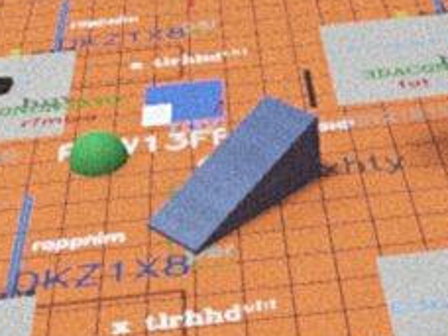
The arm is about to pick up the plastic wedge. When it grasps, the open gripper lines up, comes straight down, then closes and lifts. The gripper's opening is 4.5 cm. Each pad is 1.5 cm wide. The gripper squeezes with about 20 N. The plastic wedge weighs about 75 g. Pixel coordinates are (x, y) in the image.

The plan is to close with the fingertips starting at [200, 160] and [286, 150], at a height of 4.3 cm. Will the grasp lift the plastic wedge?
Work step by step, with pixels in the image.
Way in: clear.
Between the pads: nothing. They close 2.2 cm short of it.
Answer: No.
